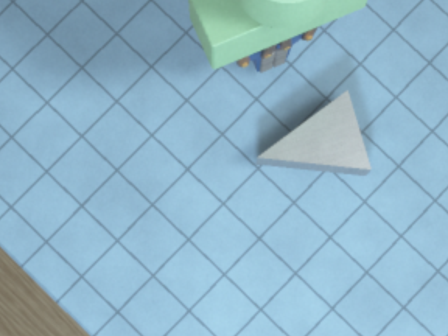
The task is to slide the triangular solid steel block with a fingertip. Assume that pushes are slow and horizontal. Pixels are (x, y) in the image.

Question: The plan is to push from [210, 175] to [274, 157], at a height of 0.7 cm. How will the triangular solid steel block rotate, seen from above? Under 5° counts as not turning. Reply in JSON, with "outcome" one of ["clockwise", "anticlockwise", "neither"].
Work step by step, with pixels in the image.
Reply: In the image, it goes mostly right.
The center of mass is at [323, 142].
The push's line passes through the center of mass.
Pushing right, through the center of mass, slides it with almost no turn.
Answer: {"outcome": "neither"}
